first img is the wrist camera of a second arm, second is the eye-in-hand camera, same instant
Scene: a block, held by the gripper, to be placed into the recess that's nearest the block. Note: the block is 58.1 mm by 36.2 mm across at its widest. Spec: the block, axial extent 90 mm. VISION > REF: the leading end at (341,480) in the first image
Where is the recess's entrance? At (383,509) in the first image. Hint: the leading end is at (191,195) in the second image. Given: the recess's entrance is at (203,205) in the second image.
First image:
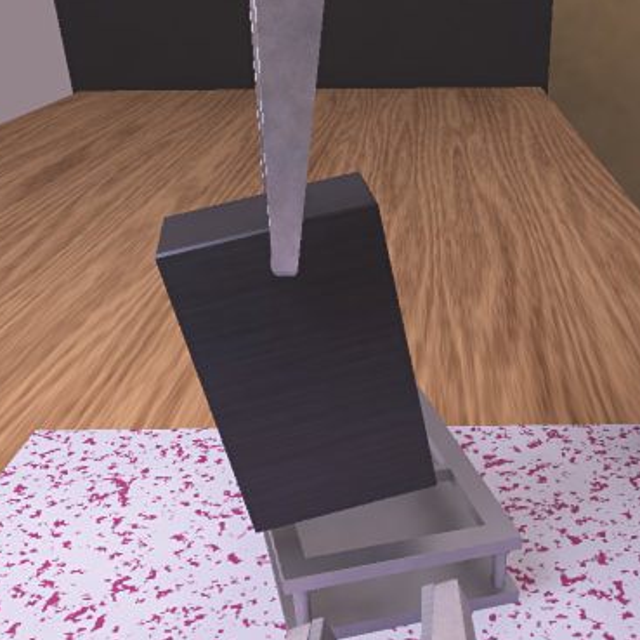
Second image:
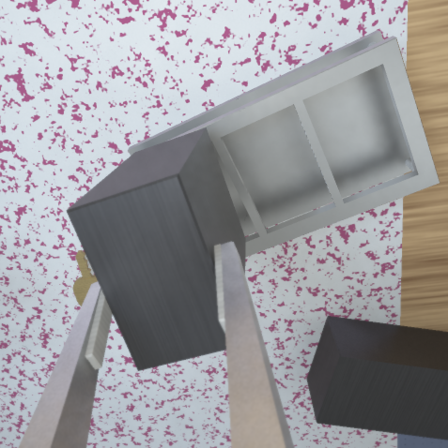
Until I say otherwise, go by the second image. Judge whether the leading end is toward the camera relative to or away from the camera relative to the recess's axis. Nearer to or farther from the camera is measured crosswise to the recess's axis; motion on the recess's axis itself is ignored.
toward
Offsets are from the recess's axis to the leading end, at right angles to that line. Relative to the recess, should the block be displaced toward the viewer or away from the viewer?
Away from the viewer
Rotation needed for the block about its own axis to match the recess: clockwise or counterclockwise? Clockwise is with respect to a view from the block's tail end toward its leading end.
counterclockwise
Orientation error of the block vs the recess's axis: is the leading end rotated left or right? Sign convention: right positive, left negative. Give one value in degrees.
+5
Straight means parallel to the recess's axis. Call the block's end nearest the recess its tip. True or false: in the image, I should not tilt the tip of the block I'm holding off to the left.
False
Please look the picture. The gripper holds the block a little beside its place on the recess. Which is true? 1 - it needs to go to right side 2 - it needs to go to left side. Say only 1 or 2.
1
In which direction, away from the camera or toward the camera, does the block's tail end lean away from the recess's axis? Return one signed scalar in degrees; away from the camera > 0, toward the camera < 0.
-9
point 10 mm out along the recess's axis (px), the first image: (382,484)
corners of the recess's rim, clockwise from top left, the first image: (286,495), (449,468), (485,524), (305,558)
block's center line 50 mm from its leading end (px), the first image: (301,342)
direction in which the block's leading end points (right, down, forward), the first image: [0.17, 0.82, 0.55]
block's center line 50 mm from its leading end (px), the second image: (176,232)
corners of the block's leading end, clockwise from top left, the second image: (137,152), (205,129), (243,237), (178,256)
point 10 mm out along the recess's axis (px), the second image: (203,214)
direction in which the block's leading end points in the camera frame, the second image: [0.12, -0.28, 0.95]
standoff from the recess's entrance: 14.3 mm
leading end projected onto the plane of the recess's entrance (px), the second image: (192,183)
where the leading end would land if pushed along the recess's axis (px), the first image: (343,516)
